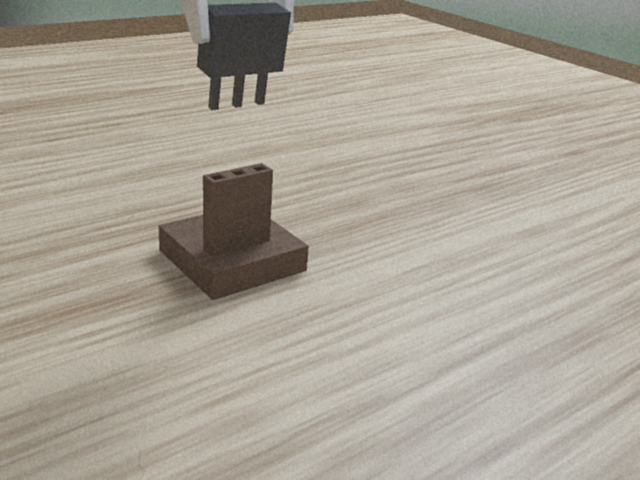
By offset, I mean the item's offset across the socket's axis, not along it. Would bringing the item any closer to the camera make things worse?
Yes

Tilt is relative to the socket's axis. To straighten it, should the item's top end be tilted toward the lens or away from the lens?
Away from the lens, 6 degrees.

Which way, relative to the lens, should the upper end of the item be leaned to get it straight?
Away from the lens

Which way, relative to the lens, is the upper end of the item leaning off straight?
Toward the lens

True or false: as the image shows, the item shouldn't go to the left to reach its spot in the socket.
True

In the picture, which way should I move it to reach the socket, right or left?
right

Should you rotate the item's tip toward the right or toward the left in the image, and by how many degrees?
Toward the right, 4°

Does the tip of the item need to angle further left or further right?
Further right

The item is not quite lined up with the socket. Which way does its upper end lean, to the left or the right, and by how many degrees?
To the right, 4°
